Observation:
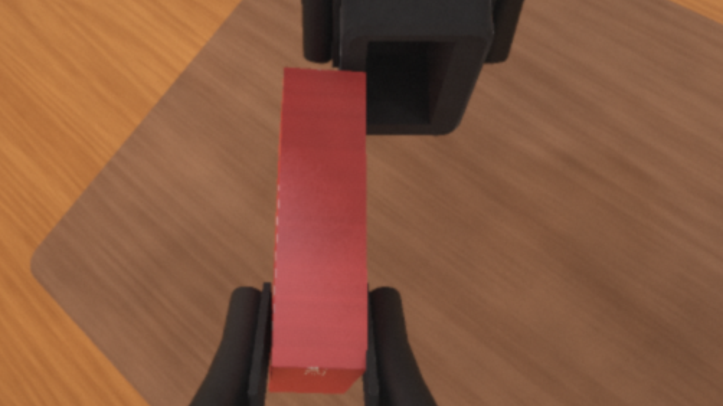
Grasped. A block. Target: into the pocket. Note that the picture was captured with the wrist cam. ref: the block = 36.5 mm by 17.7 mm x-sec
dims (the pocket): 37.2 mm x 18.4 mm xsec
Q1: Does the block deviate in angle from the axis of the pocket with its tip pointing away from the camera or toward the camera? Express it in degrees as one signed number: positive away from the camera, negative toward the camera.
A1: 1

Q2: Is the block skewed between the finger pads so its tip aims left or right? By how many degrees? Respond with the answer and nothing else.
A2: right, 1 degree

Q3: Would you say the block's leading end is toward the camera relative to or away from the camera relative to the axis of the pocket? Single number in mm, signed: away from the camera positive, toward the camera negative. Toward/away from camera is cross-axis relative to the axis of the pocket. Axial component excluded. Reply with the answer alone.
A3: 5.2

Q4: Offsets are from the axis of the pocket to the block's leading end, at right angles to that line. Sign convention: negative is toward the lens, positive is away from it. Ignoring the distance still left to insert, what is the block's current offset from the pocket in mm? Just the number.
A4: 5.2

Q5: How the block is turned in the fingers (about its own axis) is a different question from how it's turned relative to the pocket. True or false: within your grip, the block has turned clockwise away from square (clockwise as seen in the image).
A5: True

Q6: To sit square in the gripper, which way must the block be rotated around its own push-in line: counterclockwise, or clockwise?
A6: It must be rotated counterclockwise, by 5 degrees.

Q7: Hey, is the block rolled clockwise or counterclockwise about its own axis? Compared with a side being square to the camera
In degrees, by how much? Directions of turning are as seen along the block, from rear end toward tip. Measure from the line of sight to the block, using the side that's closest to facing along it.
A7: clockwise, 4 degrees

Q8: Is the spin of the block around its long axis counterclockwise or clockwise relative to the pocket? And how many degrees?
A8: clockwise, 5 degrees

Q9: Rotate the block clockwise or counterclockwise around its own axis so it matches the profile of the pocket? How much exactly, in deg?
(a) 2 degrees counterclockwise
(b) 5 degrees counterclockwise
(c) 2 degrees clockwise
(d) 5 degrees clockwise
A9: b
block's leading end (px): (318, 111)
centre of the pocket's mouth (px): (402, 87)
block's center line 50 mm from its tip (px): (313, 314)
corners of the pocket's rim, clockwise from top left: (367, 41), (456, 41), (430, 124), (359, 124)
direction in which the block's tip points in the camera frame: [0.02, -0.94, 0.35]
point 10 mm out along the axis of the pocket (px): (404, 125)
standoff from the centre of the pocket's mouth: 2.9 mm
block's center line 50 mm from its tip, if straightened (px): (317, 315)
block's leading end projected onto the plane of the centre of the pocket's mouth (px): (318, 100)
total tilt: 1 degree
